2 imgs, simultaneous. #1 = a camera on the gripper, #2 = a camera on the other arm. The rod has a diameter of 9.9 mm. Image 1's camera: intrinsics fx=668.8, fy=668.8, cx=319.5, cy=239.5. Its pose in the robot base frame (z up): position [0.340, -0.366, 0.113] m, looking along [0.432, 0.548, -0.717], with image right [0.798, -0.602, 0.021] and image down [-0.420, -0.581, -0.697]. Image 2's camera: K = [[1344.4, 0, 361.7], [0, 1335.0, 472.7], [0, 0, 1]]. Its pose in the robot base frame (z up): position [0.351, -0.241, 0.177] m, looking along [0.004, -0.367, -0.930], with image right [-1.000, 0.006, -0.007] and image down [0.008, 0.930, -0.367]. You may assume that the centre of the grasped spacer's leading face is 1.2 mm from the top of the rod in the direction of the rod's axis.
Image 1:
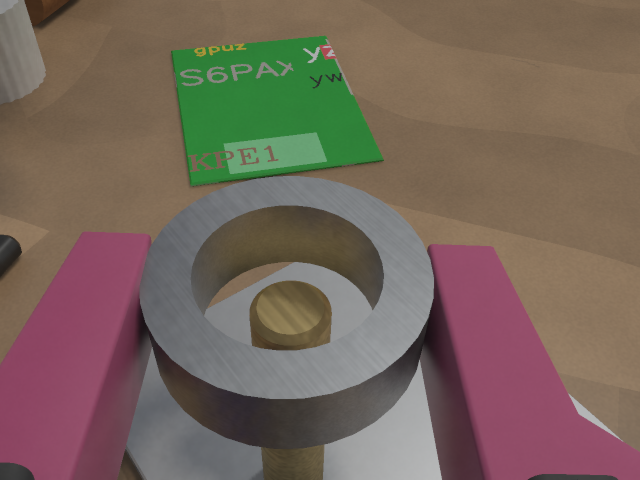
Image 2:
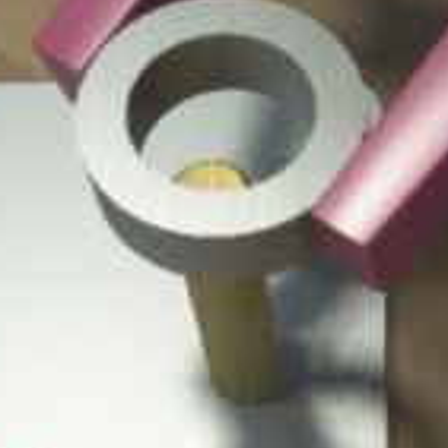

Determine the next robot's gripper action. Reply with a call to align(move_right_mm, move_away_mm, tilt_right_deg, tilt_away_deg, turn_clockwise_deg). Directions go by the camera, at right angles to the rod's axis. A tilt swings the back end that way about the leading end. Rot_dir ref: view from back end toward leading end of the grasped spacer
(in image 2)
align(-2.9, -2.6, 0, 0, 0)
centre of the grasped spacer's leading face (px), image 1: (289, 326)
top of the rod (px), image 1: (290, 306)
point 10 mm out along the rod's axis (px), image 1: (289, 249)
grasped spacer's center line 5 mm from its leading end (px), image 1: (288, 298)
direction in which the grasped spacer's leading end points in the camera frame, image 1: [-0.02, 0.70, 0.72]
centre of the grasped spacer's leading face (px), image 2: (229, 163)
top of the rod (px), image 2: (208, 193)
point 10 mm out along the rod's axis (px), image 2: (197, 139)
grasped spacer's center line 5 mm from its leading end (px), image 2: (225, 136)
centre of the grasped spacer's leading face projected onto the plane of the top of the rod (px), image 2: (230, 170)
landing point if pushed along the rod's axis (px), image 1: (289, 333)
